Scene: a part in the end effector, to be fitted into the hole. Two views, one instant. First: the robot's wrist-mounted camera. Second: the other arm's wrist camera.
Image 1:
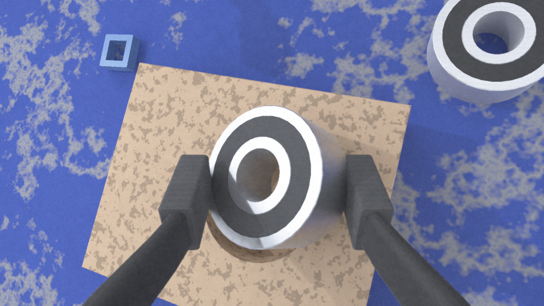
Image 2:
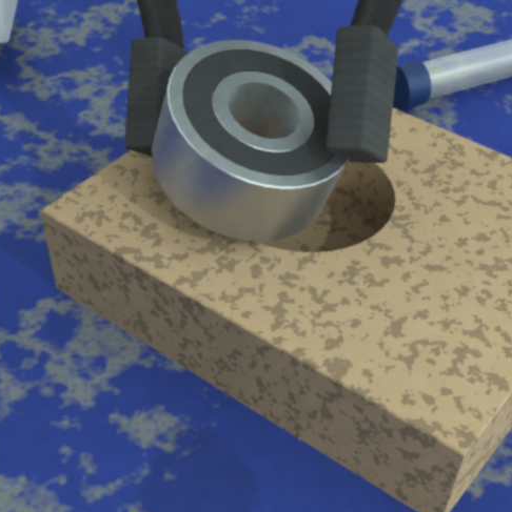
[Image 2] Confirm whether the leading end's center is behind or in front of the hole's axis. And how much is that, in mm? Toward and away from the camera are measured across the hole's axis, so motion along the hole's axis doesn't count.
In front, 0.7 mm
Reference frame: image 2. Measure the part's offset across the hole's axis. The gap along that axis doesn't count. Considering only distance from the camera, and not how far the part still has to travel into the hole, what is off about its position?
It is too close to the camera
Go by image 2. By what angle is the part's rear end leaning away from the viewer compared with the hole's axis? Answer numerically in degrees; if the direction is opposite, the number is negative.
-11
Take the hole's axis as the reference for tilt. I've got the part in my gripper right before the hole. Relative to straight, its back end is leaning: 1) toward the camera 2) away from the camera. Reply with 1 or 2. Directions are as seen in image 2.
1
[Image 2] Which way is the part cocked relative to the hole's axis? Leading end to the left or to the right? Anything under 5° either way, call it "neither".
Left
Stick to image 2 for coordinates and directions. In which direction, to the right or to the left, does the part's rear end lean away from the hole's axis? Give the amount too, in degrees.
Right, 16°
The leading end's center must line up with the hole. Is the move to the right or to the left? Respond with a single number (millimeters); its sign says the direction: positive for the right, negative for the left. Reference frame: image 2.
15.5
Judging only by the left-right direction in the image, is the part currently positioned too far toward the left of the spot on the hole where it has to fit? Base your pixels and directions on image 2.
Yes
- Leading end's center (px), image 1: [290, 183]
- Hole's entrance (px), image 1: [257, 201]
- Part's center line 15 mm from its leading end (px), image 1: [264, 176]
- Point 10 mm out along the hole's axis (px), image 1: [247, 201]
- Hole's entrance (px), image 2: [305, 192]
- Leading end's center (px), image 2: [241, 167]
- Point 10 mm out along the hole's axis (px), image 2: [308, 157]
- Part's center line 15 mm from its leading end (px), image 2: [259, 122]
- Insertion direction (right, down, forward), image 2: [-0.02, 0.65, 0.76]
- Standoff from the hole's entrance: 7.0 mm
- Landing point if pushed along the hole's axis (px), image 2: [241, 191]
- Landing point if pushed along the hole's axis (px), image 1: [295, 184]
